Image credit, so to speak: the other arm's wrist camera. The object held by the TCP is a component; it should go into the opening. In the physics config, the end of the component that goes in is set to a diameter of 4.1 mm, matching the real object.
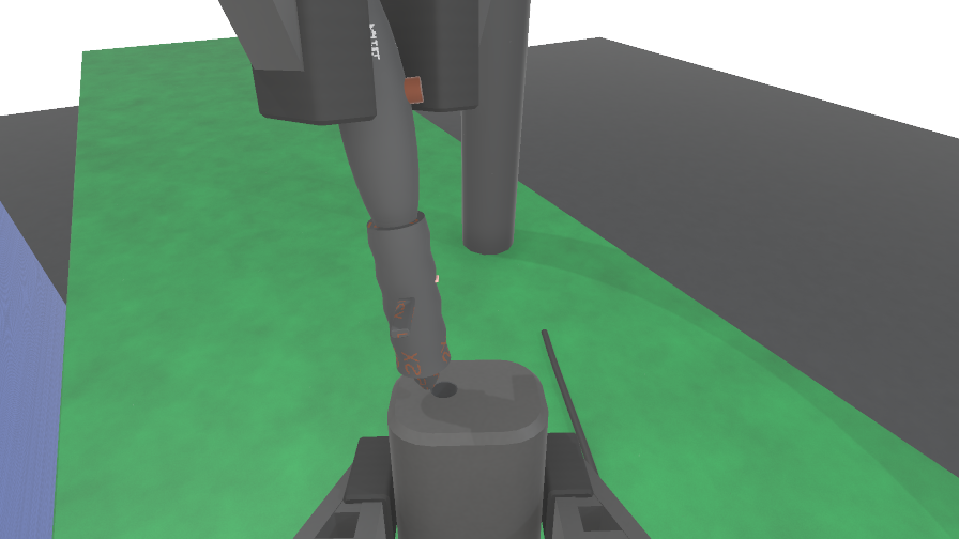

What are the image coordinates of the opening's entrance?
(444, 389)
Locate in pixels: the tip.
(428, 385)
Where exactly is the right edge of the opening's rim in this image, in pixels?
(457, 388)
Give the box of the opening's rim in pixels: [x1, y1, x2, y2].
[431, 381, 457, 397]
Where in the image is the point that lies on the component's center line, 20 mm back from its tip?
(406, 273)
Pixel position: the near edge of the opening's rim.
(444, 397)
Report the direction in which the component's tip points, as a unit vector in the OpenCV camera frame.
[0.11, 0.89, 0.43]
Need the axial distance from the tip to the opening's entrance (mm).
2.8 mm
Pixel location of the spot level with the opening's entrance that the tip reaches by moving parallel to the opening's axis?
(429, 399)
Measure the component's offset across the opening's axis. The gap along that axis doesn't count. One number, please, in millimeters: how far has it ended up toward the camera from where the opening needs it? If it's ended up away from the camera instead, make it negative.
+2.5 mm
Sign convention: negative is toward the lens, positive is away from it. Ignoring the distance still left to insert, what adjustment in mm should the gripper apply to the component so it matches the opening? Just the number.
2.5
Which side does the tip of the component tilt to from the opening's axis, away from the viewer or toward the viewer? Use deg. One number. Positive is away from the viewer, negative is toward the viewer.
+2
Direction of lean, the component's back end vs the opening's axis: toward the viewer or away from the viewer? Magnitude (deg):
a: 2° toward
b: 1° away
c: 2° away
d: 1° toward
a
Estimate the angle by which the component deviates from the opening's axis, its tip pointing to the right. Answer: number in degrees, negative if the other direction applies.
+7
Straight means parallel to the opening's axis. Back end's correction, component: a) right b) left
a
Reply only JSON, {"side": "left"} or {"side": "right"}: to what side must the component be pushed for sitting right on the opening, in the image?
{"side": "right"}
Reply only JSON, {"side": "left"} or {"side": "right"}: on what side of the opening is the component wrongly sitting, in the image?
{"side": "left"}
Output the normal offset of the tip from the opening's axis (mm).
3.6 mm
